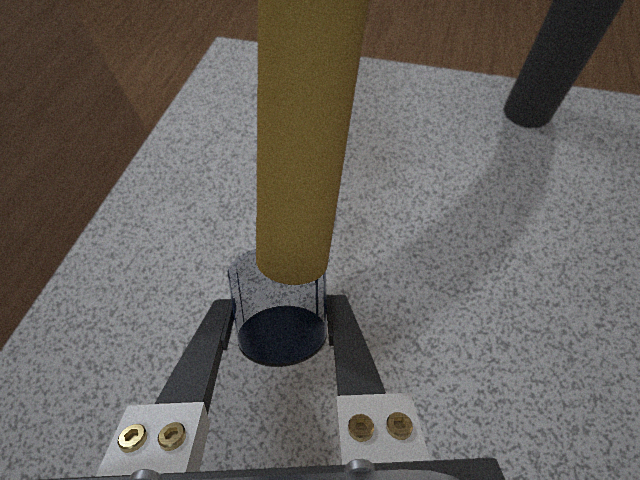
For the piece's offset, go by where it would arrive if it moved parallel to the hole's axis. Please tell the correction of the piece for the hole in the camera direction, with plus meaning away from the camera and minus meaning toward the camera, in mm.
+7.1 mm
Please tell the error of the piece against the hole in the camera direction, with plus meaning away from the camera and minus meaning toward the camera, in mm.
-7.1 mm
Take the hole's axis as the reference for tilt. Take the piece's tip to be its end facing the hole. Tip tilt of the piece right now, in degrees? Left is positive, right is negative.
+6°
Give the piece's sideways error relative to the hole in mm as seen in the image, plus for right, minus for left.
+4.2 mm
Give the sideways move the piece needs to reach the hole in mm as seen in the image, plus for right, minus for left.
-4.2 mm
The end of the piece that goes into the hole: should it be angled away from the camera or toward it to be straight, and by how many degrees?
Toward the camera, 11°
